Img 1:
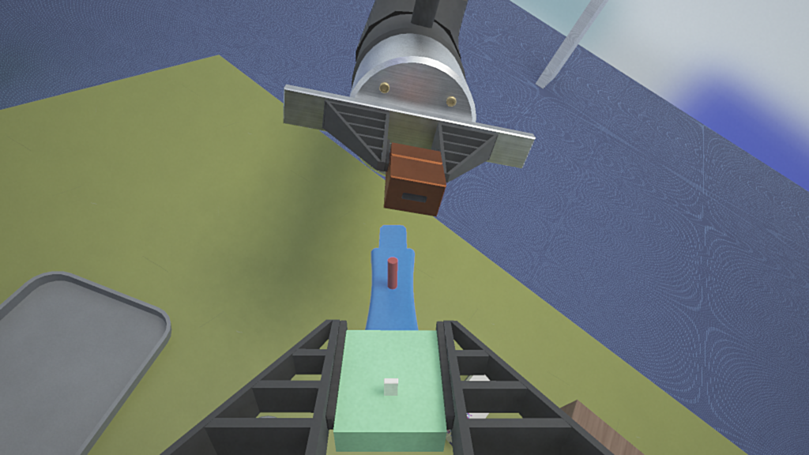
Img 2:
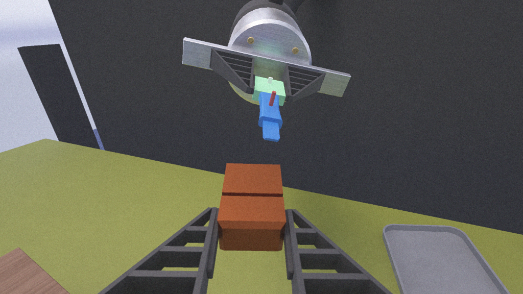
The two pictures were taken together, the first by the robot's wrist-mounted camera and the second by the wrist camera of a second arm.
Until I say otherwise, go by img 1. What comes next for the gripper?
Turn the held component 10 deg clockwise, as seen from its tail end. Move the held component 8 mm right and 5 mm to the far side. Then guide it straight in.

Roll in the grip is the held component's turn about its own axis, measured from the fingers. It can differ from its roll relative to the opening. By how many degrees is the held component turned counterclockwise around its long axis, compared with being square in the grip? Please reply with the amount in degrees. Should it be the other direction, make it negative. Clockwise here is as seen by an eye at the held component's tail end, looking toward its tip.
0
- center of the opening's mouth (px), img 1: [414, 197]
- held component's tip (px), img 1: [393, 226]
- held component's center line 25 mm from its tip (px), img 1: [392, 277]
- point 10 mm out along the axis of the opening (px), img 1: [415, 212]
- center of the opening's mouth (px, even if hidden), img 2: [253, 177]
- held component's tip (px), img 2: [271, 139]
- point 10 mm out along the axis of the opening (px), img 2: [253, 162]
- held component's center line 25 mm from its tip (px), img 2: [269, 114]
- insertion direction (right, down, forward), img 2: [0.01, 0.57, -0.82]
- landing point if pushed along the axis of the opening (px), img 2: [273, 172]
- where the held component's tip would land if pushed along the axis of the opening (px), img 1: [394, 187]
